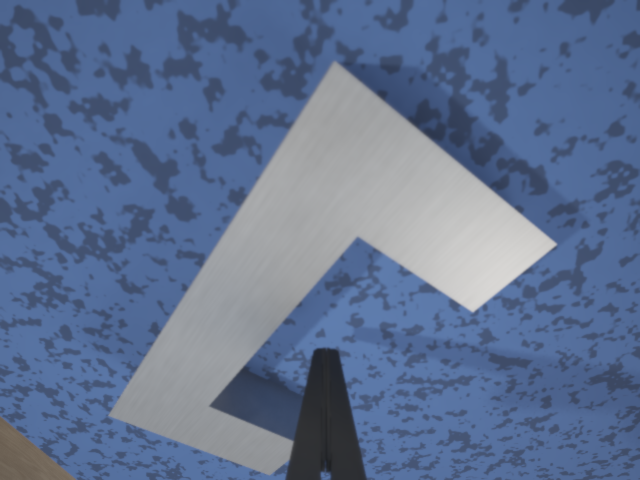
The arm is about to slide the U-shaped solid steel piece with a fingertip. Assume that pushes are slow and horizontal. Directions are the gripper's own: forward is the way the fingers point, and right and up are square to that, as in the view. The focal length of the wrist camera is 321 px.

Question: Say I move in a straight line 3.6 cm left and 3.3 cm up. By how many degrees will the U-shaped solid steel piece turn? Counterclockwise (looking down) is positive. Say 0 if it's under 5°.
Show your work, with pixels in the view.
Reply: The push goes from (325, 353) to (215, 275).
In the view, it goes mostly left.
The center of mass is at (272, 312). Projected to the push's height, it's at (271, 318).
The push's line passes through the center of mass.
Pushing left, through the center of mass, slides it with almost no turn.
Answer: 0

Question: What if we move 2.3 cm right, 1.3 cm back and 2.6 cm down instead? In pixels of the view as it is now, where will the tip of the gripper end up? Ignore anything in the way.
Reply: (384, 431)

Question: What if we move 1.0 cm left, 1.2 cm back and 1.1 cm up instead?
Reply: (295, 357)
